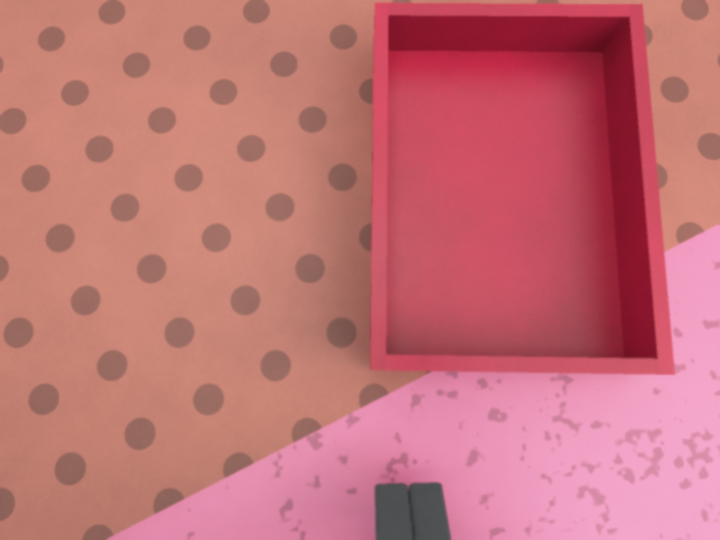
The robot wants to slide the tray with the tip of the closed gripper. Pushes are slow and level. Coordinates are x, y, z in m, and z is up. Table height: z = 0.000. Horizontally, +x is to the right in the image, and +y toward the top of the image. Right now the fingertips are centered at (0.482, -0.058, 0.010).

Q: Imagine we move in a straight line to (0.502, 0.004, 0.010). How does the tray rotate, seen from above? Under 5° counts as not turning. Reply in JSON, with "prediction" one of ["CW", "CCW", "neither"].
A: {"prediction": "neither"}

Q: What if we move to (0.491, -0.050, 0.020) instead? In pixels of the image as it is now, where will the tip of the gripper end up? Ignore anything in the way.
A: (443, 485)
